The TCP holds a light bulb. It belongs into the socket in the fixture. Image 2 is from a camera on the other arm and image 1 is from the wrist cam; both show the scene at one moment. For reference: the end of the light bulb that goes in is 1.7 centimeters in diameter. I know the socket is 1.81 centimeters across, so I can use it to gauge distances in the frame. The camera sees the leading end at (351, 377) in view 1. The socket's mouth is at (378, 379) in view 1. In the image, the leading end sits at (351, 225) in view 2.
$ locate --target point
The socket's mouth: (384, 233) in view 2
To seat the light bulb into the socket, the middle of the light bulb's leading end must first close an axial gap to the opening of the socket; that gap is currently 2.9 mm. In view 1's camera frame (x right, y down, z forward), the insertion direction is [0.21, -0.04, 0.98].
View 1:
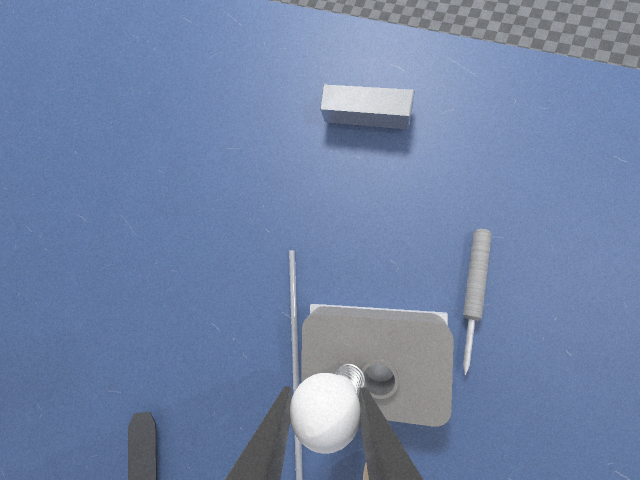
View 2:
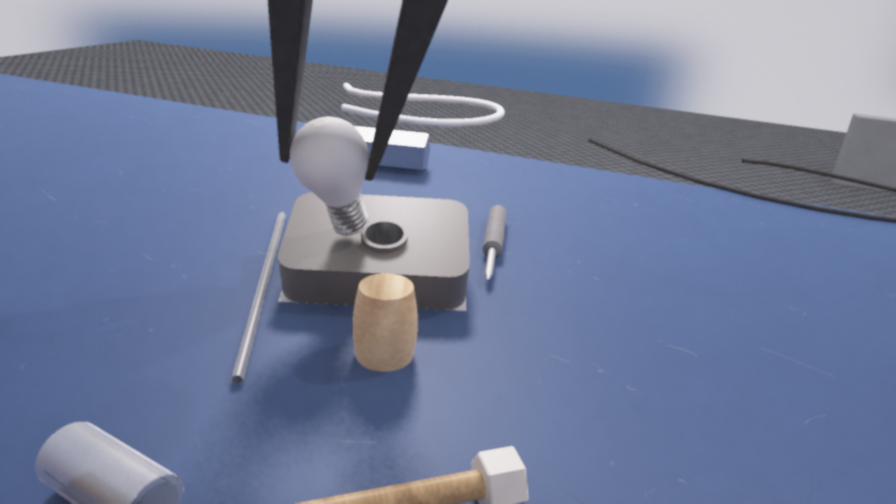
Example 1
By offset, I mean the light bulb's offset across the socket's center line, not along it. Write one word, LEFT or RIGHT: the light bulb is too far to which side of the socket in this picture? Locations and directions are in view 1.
LEFT
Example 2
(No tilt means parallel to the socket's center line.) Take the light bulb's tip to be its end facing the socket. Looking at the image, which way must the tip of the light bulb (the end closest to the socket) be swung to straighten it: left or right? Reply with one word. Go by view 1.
left
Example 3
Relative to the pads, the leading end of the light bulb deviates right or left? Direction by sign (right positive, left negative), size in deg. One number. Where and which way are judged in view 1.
+23.4
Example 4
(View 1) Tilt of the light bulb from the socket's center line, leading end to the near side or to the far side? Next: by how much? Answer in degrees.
Near side, 2.0°
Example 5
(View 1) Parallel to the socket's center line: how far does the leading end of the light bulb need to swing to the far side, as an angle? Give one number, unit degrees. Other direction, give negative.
+2.0
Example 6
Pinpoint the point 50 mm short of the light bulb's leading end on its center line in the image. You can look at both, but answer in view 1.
(313, 426)
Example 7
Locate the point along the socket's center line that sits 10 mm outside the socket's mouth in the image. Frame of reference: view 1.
(378, 388)
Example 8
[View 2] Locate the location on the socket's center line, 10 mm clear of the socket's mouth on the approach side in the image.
(384, 215)
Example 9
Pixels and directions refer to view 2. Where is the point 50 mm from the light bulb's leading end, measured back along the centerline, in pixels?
(321, 130)
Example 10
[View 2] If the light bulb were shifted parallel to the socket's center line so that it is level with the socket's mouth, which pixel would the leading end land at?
(351, 230)
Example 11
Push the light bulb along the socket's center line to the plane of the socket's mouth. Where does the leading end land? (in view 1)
(351, 375)
